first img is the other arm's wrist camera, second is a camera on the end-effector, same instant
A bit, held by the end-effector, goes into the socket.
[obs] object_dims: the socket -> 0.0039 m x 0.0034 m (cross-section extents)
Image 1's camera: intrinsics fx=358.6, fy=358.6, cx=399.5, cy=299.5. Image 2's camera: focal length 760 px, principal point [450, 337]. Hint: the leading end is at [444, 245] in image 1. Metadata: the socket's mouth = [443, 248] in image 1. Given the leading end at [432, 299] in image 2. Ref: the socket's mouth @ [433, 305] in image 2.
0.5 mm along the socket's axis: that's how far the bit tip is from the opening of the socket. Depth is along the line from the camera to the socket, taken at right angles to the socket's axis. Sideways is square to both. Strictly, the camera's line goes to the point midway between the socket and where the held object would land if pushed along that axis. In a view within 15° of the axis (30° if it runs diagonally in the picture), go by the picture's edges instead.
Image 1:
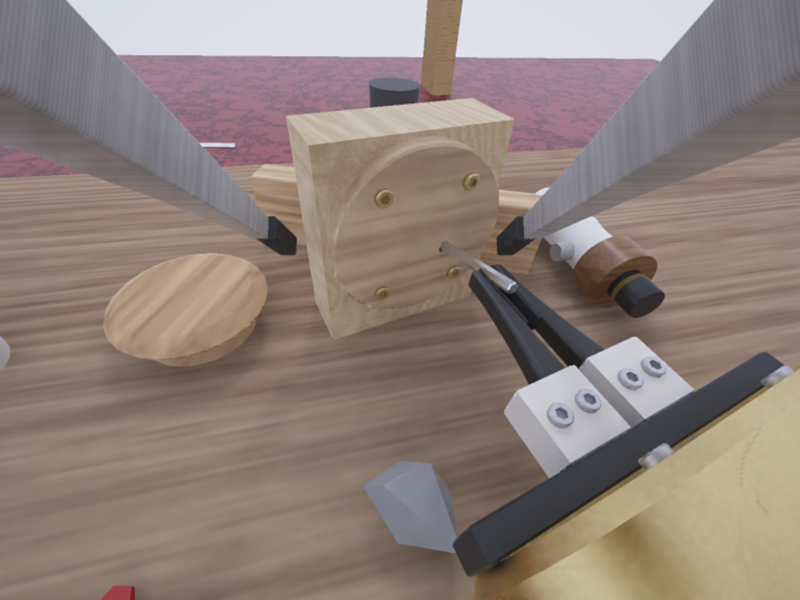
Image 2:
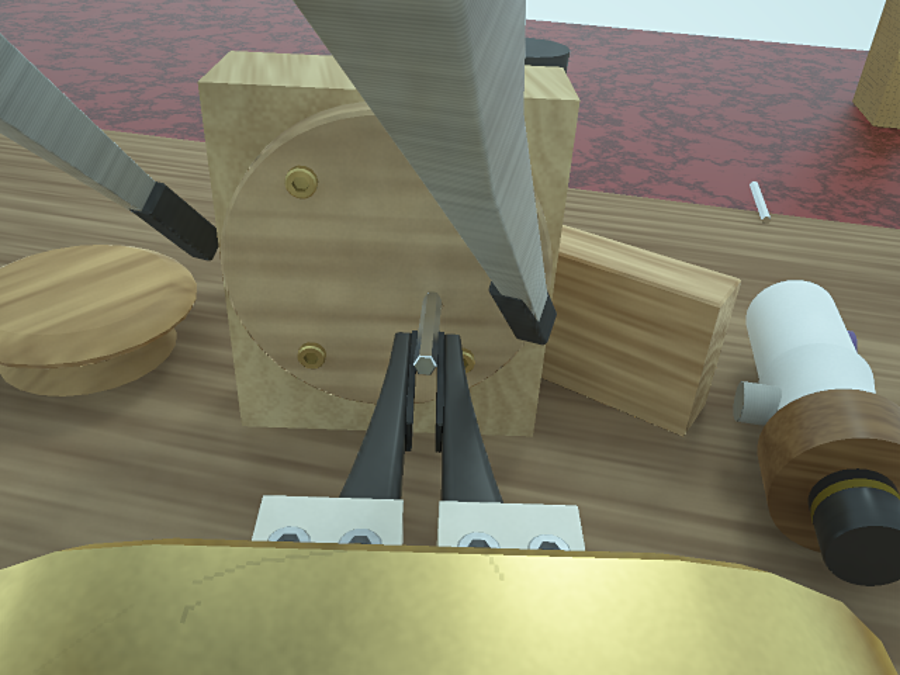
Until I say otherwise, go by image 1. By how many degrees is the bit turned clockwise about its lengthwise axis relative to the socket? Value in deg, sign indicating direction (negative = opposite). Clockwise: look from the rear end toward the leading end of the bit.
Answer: 0
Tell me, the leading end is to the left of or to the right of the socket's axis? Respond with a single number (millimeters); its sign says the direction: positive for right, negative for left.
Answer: +1.0
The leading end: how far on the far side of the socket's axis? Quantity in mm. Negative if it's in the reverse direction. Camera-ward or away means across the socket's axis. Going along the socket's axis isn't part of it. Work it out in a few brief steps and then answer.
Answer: Image 1: leading end at [444, 245], socket at [443, 248]
Image 2: leading end at [432, 299], socket at [433, 305]
Let g be the gap along the axis, d the offset away from image 1's camera, and s the offset to the right in image 1
s ≈ 1.0 mm
In image 1 it looks -0.5 mm out along the axis: 0.75 g + 0.66 d = -0.5
In image 2 it looks -0.2 mm across the axis (right is positive): 0.64 d + 0.76 s = -0.2
Solving: g = 0.7 mm, d = -1.5 mm
Answer: -1.5
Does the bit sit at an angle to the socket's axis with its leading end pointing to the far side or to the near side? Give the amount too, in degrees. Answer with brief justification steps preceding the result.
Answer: If it were straight, the bit would be seen about 48° from end-on
It's seen about 37° from end-on
Its rear end leans 48 - 37 = 11° to the near side, so its leading end points to the far side
Answer: far side, 11°
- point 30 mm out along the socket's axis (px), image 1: [493, 301]
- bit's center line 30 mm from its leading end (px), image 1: [497, 278]
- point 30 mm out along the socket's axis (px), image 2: [430, 398]
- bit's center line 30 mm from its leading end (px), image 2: [426, 350]
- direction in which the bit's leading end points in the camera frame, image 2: [0.01, -0.32, 0.95]
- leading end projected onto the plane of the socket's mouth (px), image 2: [432, 298]
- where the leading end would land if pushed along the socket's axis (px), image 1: [443, 244]
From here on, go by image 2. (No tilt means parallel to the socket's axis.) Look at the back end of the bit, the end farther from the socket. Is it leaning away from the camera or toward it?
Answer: Toward it
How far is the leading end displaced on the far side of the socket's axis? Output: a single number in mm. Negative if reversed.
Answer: -1.7
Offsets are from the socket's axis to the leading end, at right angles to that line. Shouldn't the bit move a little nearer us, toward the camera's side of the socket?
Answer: No
